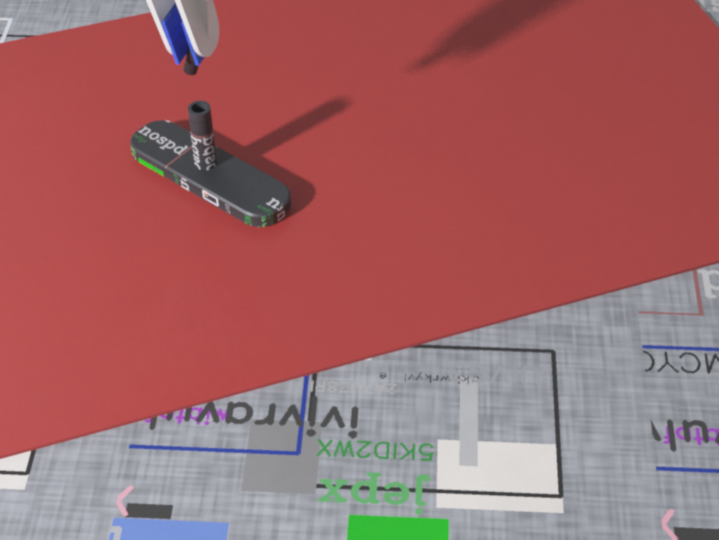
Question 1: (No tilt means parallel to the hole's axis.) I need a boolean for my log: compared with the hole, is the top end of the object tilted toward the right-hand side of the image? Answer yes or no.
yes

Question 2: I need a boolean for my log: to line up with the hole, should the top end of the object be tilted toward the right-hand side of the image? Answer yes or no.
no

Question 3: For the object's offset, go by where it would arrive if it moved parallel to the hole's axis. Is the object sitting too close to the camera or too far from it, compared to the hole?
Too close

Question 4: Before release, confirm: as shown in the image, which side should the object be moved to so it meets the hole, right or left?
Right

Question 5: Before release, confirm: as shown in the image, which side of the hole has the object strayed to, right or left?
Left

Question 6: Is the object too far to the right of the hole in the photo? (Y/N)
N
